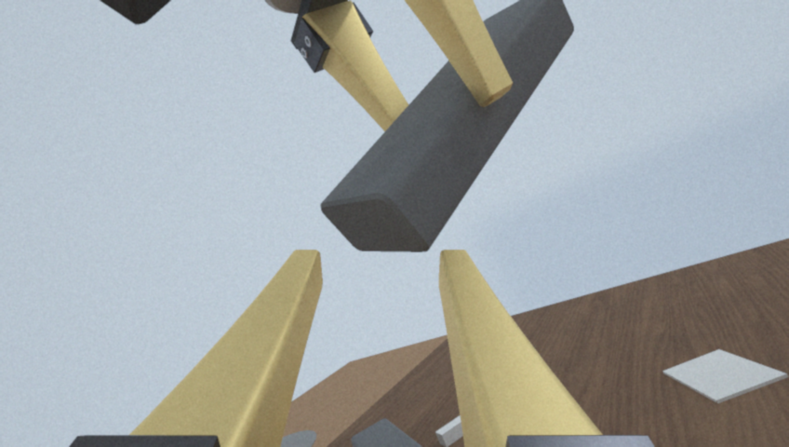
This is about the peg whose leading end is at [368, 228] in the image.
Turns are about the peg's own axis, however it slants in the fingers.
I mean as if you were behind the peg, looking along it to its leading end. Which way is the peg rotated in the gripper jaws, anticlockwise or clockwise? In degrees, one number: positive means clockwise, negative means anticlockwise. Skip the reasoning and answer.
-18

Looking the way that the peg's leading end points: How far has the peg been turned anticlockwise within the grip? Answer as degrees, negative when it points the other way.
18

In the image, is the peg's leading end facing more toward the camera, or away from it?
toward

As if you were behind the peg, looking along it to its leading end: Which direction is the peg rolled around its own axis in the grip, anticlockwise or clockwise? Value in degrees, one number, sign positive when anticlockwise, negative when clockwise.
18
